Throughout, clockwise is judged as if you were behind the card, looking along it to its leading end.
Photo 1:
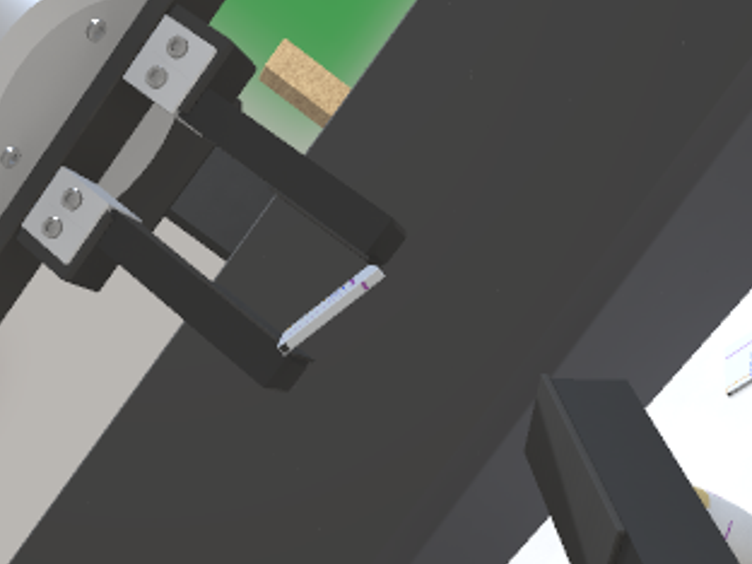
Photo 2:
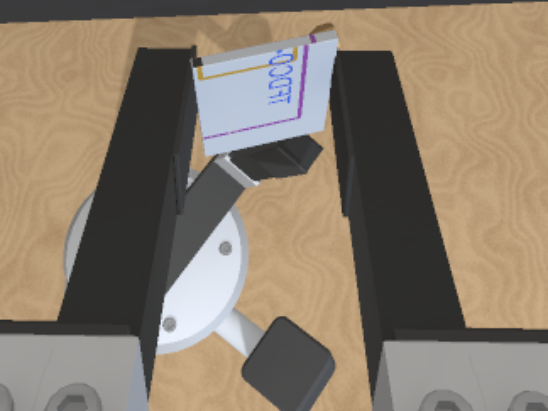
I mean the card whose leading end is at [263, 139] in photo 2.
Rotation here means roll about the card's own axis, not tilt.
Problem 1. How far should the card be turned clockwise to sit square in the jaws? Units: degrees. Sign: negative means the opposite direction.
+14.7
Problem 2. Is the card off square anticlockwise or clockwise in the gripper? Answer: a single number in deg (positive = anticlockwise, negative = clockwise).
+14.7
